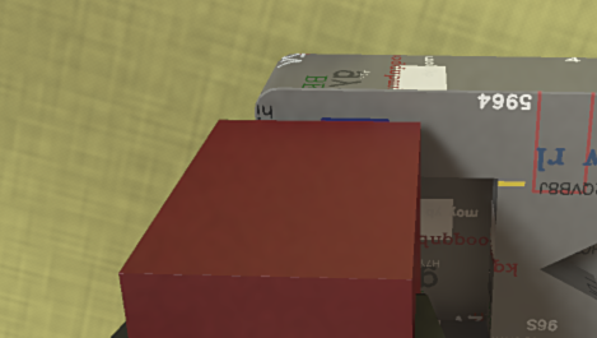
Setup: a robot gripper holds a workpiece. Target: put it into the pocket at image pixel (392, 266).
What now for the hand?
Move the workpiece 18 mm to the right and 14 mm further from the camera. Then slide it straight in.
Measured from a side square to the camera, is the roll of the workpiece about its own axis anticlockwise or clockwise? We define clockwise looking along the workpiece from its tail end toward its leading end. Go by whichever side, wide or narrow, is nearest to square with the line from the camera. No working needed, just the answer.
Anticlockwise
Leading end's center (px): (323, 209)
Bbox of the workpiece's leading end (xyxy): [218, 119, 420, 292]
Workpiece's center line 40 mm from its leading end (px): (289, 332)
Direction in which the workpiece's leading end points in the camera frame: [0.04, -0.31, 0.95]
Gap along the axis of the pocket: 2 mm
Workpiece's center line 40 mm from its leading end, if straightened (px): (292, 331)
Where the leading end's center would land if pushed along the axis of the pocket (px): (324, 205)
